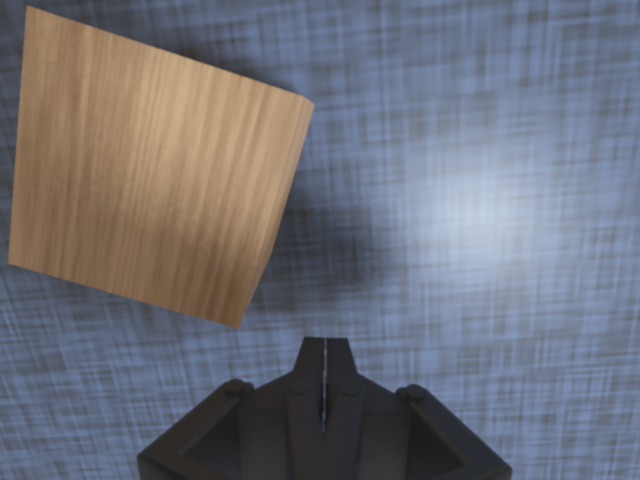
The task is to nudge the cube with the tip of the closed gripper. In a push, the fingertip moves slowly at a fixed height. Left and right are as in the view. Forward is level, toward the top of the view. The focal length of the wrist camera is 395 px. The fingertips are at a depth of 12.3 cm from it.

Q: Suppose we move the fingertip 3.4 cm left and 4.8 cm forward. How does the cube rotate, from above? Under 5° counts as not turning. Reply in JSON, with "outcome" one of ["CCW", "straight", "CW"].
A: {"outcome": "CW"}

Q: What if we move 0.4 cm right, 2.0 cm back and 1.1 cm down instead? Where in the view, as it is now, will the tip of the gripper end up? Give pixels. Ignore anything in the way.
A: [337, 398]

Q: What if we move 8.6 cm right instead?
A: [606, 372]

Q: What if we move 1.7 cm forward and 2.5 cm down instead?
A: [326, 285]

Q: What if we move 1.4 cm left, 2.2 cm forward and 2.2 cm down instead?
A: [286, 273]

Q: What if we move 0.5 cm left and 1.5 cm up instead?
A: [306, 401]
